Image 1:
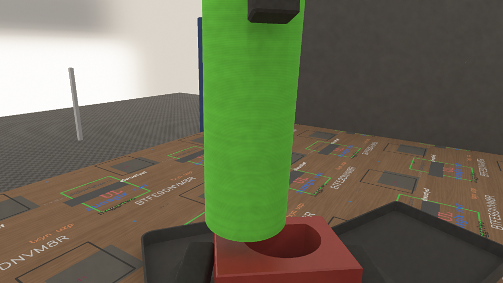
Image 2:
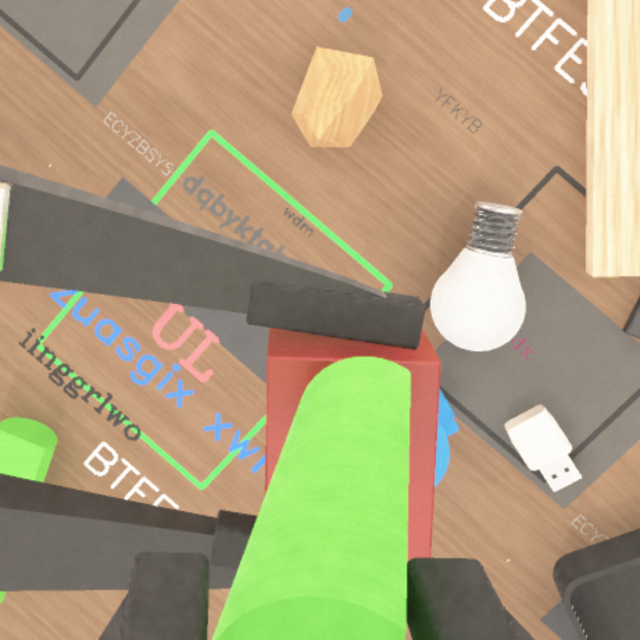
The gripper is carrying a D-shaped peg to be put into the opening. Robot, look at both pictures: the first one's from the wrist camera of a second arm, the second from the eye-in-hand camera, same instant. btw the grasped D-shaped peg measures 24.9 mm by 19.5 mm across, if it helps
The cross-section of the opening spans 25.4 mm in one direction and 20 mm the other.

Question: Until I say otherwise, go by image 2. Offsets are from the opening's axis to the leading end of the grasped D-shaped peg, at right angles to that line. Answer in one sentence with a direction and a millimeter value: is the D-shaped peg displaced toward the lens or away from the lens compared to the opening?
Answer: It is displaced 11 mm toward the lens.

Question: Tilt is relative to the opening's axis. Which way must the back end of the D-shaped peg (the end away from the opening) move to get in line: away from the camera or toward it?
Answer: Away from the camera

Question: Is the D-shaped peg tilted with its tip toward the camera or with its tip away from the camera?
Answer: It's tilted 2° with its tip away from the camera.

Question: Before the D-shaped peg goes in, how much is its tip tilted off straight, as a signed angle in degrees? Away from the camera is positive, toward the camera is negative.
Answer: +2°

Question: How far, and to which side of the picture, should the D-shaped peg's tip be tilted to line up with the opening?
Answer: 8° to the left
